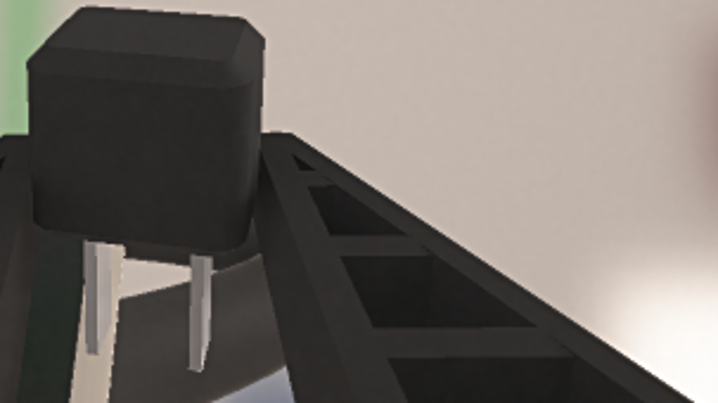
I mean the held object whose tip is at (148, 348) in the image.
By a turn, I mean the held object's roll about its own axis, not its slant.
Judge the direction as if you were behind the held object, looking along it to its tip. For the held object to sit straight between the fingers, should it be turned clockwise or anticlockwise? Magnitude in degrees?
14° anticlockwise
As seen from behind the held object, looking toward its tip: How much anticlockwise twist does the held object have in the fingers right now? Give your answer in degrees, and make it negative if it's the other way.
-14
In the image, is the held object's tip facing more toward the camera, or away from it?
away
